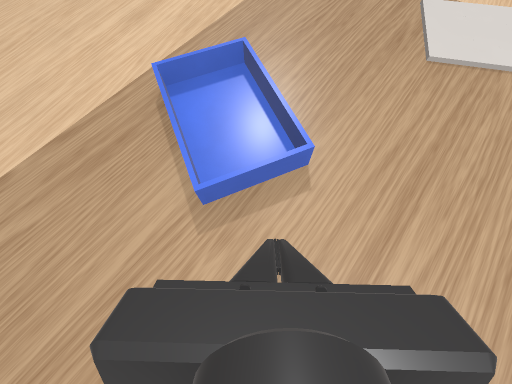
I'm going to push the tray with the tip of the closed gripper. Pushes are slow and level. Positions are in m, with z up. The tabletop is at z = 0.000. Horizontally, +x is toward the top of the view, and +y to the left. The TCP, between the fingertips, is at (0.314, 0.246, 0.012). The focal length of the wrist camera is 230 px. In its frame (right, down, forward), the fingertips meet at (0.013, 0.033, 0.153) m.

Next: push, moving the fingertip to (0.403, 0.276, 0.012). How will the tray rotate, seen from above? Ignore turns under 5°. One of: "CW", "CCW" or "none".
none

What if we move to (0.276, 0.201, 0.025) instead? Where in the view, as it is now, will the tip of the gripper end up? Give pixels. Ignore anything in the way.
(363, 307)
